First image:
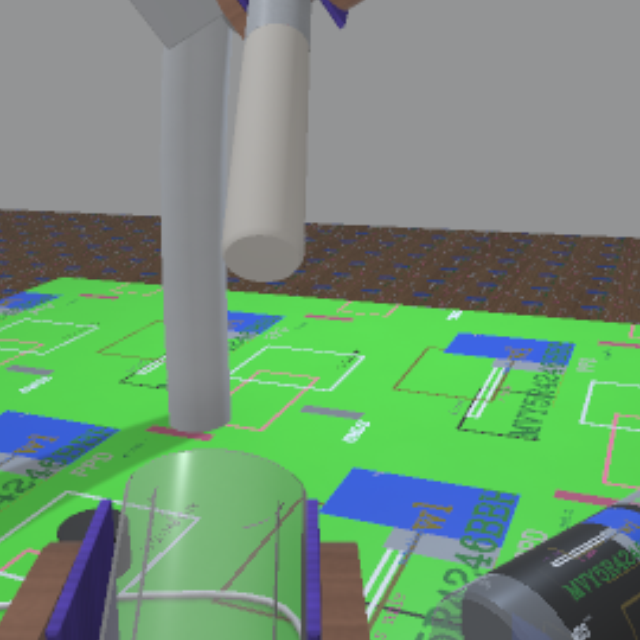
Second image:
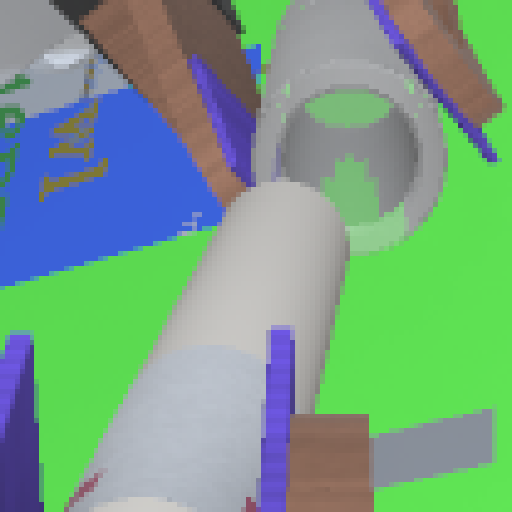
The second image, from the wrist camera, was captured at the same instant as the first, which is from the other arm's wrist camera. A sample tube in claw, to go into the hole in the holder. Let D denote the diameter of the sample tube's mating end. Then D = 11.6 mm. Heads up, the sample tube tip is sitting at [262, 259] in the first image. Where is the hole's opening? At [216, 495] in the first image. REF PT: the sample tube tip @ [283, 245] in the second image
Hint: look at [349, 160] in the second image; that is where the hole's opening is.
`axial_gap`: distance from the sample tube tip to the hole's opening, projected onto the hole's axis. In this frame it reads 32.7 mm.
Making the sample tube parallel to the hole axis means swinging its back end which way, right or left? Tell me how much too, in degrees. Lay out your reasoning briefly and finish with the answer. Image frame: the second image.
Tip at [283, 245]
50 mm back along its center line: [202, 462]
If it were straight, that would be at [254, 508]
The difference has a component of 51.8 px left
At about 17.03 px/mm, that's 51.8 / 17.03 = 3.0 mm
Its back end leans asin(3.0 / 50) = 3° that way, so its tip points right
Final answer: Right, 3 degrees

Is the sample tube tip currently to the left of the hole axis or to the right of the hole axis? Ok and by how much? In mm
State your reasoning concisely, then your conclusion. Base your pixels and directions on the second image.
Tip at [283, 245], hole at [349, 160]
Gap along the axis ≈ 32.7 mm
Pushed straight in, it lands at [293, 149]
Its miss has a component of 55.5 px left
Scale that way ≈ 9.52 px/mm
Offset = 55.5 / 9.52 = 5.8 mm
Final answer: Left, 5.8 mm

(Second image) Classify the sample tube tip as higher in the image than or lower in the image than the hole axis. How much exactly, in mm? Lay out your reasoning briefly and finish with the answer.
Tip at [283, 245], hole at [349, 160]
Gap along the axis ≈ 32.7 mm
Pushed straight in, it lands at [293, 149]
Its miss has a component of 10.7 px toward the top of the picture
Scale that way ≈ 9.52 px/mm
Offset = 10.7 / 9.52 = 1.1 mm
Final answer: Higher, 1.1 mm

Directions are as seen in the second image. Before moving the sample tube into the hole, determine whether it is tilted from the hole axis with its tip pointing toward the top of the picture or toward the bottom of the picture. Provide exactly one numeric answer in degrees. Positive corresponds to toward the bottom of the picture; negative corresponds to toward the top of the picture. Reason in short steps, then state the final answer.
Tip at [283, 245]
50 mm back along its center line: [202, 462]
If it were straight, that would be at [254, 508]
The difference has a component of 44.7 px toward the top of the picture
At about 17.04 px/mm, that's 44.7 / 17.04 = 2.6 mm
Its back end leans asin(2.6 / 50) = 3° that way, so its tip points toward the bottom of the picture
Final answer: +3
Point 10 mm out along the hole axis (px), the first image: [223, 419]
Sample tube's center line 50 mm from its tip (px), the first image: [277, 39]
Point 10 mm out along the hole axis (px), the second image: [349, 186]
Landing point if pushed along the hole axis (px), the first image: [250, 476]

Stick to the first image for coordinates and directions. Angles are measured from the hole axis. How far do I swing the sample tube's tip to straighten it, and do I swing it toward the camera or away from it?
5°, toward the camera

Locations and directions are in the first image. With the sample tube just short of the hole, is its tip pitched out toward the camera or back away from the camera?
Back away from the camera
